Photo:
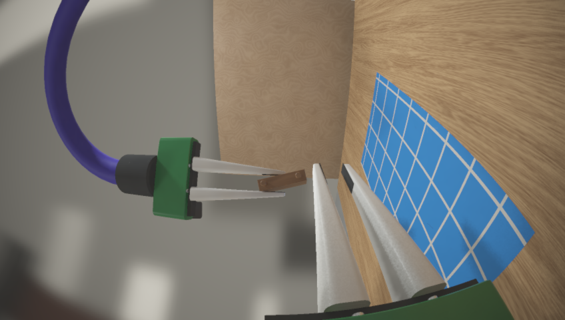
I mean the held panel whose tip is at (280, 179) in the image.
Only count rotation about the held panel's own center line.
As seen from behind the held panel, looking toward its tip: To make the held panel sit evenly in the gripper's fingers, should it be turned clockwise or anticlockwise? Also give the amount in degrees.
anticlockwise, 15°

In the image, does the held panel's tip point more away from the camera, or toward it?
toward

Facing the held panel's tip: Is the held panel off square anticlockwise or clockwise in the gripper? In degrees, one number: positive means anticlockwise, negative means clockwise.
15

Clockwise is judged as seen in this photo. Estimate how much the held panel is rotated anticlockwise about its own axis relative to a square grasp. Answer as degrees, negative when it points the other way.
15

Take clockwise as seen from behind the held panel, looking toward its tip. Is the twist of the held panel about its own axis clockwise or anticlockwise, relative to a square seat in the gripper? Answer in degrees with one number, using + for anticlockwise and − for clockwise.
-15
